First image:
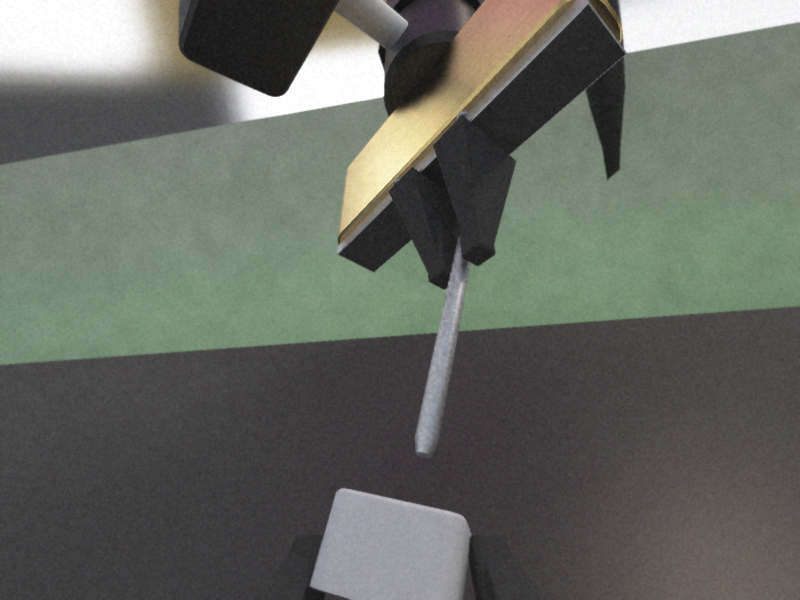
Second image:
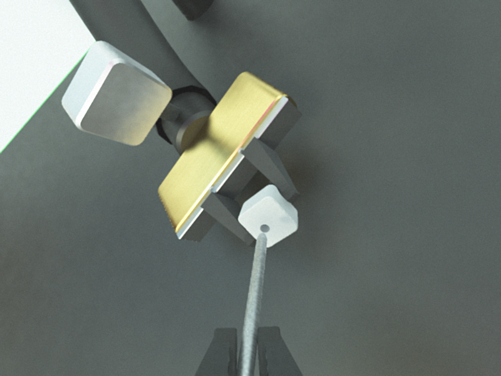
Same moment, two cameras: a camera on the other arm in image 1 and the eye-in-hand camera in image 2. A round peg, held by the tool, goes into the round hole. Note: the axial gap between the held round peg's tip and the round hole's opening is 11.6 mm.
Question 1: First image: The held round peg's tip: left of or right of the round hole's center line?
left
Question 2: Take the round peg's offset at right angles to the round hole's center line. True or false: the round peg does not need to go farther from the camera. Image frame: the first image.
False
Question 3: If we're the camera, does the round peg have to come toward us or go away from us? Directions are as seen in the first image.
away from us
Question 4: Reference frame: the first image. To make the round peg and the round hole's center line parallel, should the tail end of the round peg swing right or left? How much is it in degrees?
left, 1 deg
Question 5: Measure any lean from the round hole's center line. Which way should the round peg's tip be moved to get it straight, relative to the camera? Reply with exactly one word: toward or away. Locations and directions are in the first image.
away
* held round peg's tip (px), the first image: (423, 454)
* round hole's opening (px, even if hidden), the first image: (424, 515)
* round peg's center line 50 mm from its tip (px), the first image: (457, 284)
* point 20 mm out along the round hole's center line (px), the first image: (440, 423)
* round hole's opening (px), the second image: (264, 228)
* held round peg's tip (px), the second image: (262, 235)
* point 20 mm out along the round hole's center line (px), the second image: (260, 250)
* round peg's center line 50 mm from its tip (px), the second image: (251, 321)
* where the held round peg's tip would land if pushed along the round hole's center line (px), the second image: (264, 223)
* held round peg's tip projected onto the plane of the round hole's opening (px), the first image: (413, 511)
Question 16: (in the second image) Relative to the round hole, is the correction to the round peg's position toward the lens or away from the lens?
Away from the lens
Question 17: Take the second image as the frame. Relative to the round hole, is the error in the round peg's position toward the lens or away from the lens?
Toward the lens
